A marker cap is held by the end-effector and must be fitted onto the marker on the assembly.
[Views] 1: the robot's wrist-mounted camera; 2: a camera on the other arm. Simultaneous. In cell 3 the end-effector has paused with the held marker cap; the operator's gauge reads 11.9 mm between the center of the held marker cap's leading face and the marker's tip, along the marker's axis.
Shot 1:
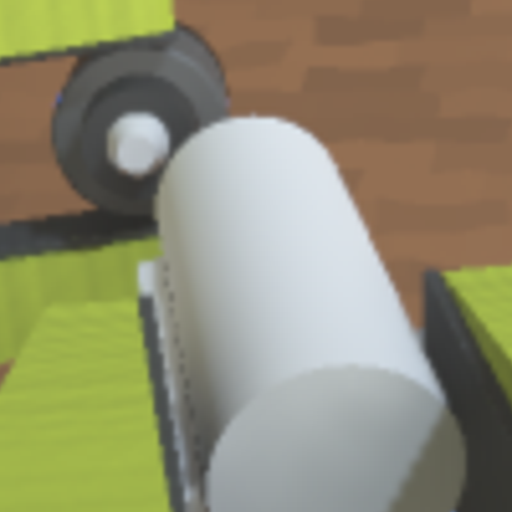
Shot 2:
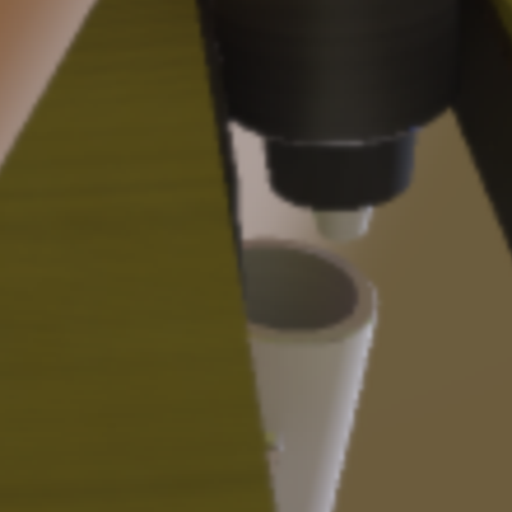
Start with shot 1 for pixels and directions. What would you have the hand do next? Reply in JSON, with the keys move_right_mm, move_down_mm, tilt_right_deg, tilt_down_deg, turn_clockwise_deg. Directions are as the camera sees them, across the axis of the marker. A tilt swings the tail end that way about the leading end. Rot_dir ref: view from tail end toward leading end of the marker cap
{"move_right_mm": -11.5, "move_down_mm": -2.8, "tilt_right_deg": -5, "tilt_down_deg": -10, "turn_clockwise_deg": 0}
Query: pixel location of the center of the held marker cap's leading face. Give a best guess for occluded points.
[249, 203]
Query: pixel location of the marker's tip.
[136, 153]
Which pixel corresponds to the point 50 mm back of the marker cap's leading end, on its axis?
[332, 464]
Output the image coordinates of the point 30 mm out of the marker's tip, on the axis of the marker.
[124, 215]
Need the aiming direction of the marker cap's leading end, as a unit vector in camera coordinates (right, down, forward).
[-0.04, -0.26, 0.97]
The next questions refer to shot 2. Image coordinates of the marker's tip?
[342, 229]
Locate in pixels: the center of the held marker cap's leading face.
[284, 287]
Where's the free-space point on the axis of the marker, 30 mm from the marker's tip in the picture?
[348, 498]
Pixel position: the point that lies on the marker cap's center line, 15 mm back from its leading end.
[261, 407]
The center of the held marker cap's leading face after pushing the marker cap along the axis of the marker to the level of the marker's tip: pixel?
[279, 178]
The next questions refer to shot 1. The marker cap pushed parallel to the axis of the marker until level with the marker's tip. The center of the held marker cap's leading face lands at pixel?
[245, 179]
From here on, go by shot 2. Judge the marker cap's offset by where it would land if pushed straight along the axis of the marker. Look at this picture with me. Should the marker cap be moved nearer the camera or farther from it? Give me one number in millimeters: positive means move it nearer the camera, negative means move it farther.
+10.5 mm
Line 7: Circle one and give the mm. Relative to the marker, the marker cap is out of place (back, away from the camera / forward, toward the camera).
Back, away from the camera, 10.5 mm
